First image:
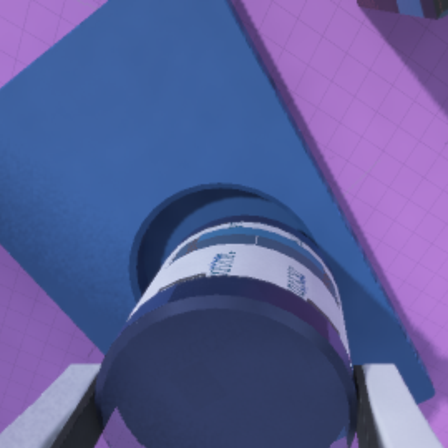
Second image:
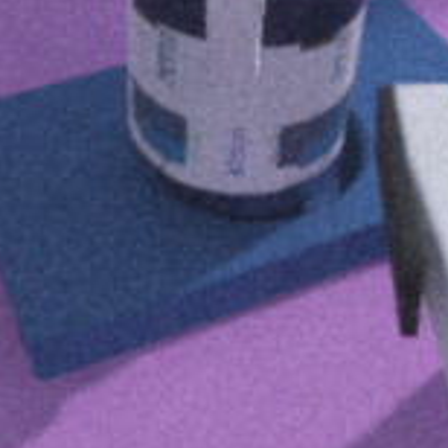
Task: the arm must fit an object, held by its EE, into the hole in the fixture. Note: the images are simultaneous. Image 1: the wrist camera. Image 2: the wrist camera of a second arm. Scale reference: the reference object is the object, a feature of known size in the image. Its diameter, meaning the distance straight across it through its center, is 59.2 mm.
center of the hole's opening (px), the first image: (227, 283)
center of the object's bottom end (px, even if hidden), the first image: (249, 305)
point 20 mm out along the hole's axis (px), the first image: (222, 311)
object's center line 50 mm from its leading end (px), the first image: (235, 380)
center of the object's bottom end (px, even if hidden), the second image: (235, 148)
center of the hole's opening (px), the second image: (259, 143)
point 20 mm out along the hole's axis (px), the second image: (258, 89)
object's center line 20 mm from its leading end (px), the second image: (239, 92)
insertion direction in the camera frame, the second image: [-0.01, 0.75, 0.66]
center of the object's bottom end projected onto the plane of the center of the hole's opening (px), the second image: (236, 158)
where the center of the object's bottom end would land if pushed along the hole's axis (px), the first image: (250, 299)

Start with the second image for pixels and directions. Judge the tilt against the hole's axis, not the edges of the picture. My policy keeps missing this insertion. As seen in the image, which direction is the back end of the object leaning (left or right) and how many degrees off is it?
Right, 5 degrees

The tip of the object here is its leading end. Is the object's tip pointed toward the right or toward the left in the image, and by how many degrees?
Toward the left, 5°

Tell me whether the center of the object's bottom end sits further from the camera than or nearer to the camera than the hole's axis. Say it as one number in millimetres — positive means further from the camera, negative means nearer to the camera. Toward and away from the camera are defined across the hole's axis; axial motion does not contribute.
-6.4

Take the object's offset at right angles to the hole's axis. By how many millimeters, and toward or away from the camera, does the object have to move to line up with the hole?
6.4 mm away from the camera.

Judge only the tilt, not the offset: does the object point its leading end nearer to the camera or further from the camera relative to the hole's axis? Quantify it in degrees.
nearer, 1°
